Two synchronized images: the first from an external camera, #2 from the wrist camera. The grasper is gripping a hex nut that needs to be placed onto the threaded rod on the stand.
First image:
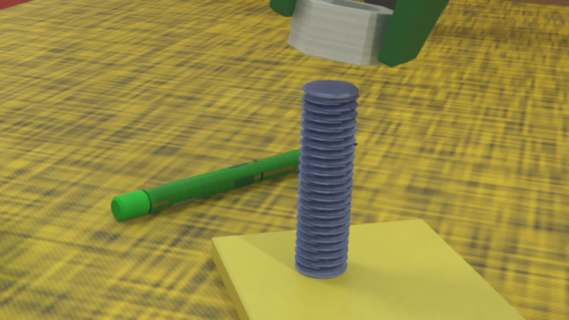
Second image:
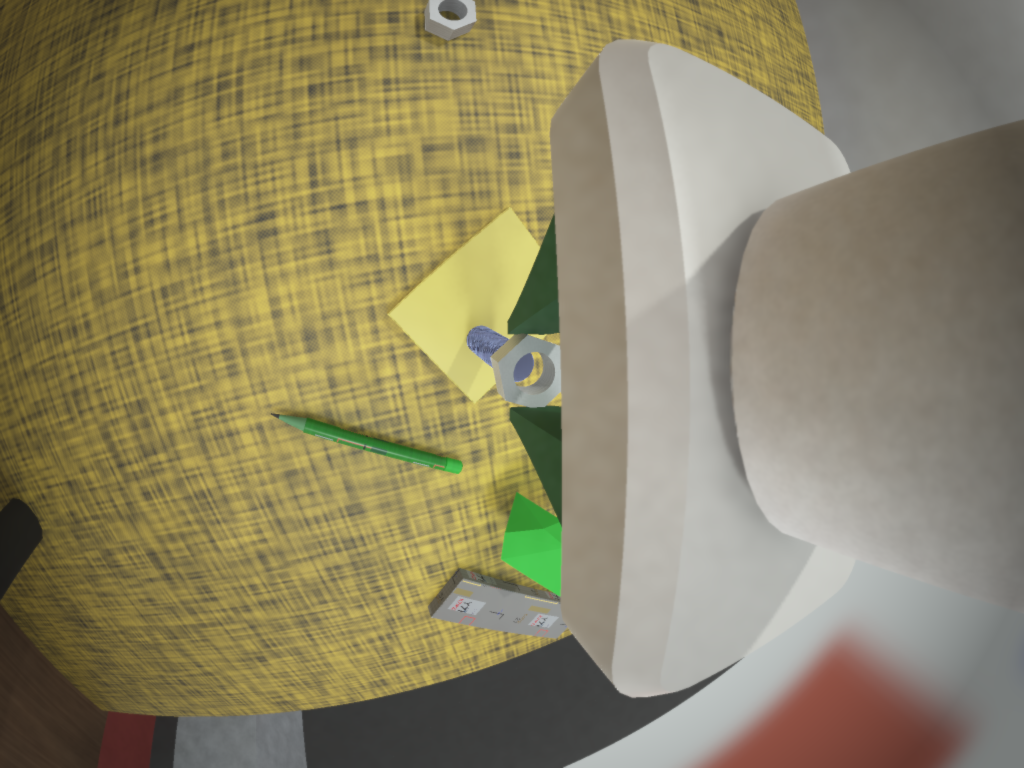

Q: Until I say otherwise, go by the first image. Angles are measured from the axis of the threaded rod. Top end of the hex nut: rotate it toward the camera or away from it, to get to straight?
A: Toward

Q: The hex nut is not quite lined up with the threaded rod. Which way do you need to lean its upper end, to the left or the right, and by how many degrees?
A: To the left, 7°

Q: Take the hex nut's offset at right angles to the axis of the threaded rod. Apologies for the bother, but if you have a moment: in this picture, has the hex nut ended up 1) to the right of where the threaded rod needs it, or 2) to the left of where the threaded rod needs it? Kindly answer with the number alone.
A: 1

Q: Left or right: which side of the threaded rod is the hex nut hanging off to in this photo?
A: right
